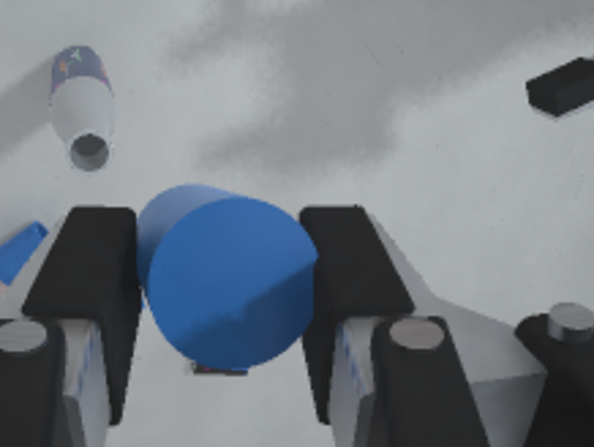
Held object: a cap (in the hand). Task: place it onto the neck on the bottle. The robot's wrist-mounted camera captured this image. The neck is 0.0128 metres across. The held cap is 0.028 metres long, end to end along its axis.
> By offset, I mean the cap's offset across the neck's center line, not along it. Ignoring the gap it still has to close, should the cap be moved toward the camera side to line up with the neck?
No

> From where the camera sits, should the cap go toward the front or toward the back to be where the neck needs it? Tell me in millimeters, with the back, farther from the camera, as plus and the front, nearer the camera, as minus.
+8.2 mm

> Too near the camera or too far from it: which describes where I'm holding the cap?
Too near the camera.

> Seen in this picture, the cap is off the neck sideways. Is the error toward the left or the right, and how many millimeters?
Toward the right, 13.9 mm

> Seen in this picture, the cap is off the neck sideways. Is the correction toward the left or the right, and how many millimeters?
Toward the left, 13.9 mm

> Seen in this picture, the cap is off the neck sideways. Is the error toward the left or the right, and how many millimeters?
Toward the right, 13.9 mm

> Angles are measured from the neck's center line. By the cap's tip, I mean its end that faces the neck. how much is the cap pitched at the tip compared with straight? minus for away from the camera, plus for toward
-18°
